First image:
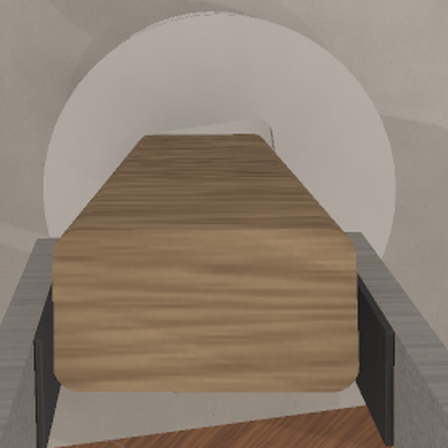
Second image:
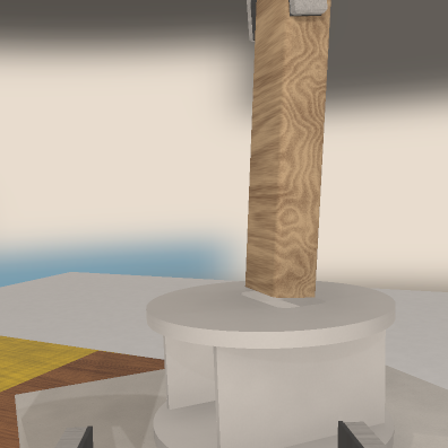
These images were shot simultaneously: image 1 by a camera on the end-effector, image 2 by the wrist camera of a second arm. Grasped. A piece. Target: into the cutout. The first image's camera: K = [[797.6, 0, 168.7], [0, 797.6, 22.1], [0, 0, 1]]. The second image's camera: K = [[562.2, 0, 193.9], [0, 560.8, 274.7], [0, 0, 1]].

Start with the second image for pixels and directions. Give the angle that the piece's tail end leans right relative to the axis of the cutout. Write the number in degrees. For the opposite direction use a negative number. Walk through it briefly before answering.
Tip at (278, 291)
50 mm back along its center line: (283, 186)
If it were straight, that would be at (275, 186)
The difference has a component of 7.3 px right
At about 2.17 px/mm, that's 7.3 / 2.17 = 3.4 mm
Its tail end leans asin(3.4 / 50) = 4° that way, so its tip points left
=> 4
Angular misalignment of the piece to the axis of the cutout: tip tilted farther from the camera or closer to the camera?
closer
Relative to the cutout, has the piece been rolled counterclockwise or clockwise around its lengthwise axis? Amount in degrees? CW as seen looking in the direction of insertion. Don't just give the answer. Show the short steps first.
Across its tip, its midline runs from (257, 291) to (298, 291)
Matched to the cutout, that would run from (258, 291) to (296, 290)
So it's rolled about 7° clockwise
=> clockwise, 7°
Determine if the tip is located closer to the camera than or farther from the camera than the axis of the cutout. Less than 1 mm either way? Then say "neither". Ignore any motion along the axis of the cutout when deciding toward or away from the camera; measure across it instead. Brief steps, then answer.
The second image: tip at (278, 291), cutout at (280, 297)
The first image: tip at (201, 167), cutout at (207, 164)
Let g be the gap along the axis, d the offset away from the second image's camera, and s the offset to the right in the second image
s ≈ -1.1 mm
In the second image it looks 2.9 mm out along the axis: 0.98 g + 0.2 d = 2.9
In the first image it looks -1.8 mm across the axis (right is positive): -0.84 d + 0.54 s = -1.8
Solving: g = 2.7 mm, d = 1.4 mm
=> farther
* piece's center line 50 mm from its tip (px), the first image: (202, 192)
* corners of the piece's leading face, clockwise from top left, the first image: (138, 135), (264, 133), (266, 200), (139, 201)
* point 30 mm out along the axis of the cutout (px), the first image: (211, 186)
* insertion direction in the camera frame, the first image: [0.01, -0.03, 1.00]
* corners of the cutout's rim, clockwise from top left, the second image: (236, 293), (279, 287), (330, 302), (282, 309)
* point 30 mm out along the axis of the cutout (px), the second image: (279, 234)
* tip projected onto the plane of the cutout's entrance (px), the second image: (278, 296)
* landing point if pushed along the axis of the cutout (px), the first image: (201, 166)
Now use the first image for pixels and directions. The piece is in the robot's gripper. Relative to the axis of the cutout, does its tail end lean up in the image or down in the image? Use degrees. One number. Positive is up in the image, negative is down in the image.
5
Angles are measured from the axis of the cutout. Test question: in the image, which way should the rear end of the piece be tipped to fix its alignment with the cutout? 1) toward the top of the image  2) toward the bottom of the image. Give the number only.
2
